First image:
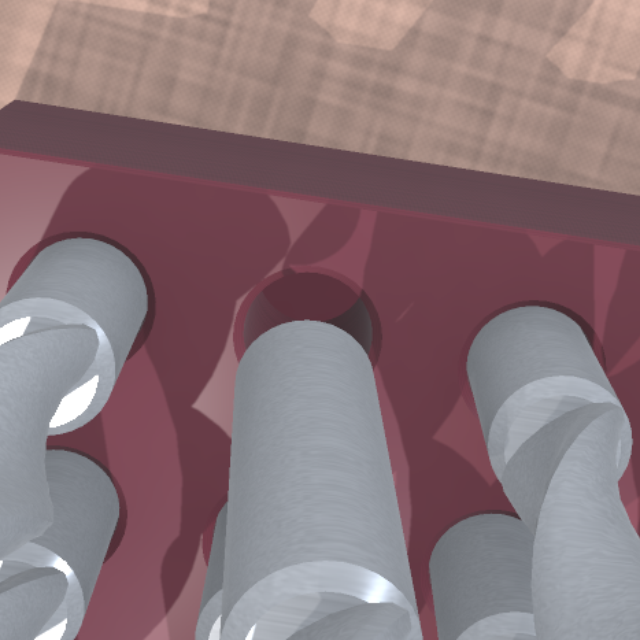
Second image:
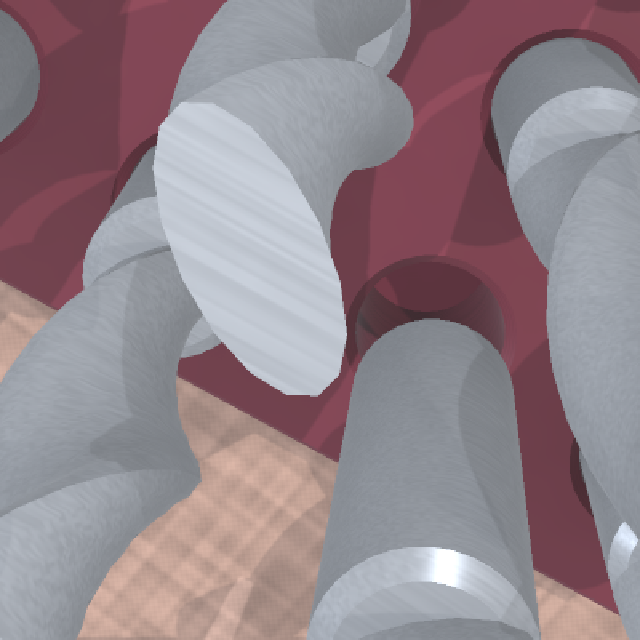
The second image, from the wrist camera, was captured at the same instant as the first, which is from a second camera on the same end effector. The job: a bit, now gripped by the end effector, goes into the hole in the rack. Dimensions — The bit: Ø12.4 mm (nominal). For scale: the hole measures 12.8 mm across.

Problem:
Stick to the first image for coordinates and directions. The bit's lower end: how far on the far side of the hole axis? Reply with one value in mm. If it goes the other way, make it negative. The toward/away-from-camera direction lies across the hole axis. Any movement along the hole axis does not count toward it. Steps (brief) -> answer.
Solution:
The first image: leading end at x=304, y=379, hole at x=307, y=337
The second image: leading end at x=432, y=391, hole at x=430, y=337
Let g be the gap along the axis, d the offset away from the first image's camera, and s the offset to the right in the first image
s ≈ 0.0 mm
In the first image it looks 3.7 mm out along the axis: 0.36 g + 0.93 d = 3.7
In the second image it looks 4.1 mm out along the axis: 0.39 g - 0.81 d - 0.44 s = 4.1
Solving: g = 10.4 mm, d = -0.1 mm
So: -0.1

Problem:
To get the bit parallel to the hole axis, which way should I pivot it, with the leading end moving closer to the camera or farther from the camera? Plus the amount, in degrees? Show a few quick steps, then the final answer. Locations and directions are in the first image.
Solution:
If it were straight, the bit would be seen about 23° from end-on
It's seen about 25° from end-on
Its tail end leans 25 - 23 = 2° farther from the camera, so its leading end points closer to the camera
So: 2° farther
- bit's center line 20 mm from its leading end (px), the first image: x=311, y=496
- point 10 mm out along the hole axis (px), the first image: x=304, y=377
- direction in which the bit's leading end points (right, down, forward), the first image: [-0.05, -0.23, 0.97]
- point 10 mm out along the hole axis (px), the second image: x=432, y=388
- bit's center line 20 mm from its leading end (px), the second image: x=428, y=506
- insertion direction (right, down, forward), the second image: [0.00, -0.19, 0.98]
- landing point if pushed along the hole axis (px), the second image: x=430, y=338
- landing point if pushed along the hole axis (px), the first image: x=307, y=337
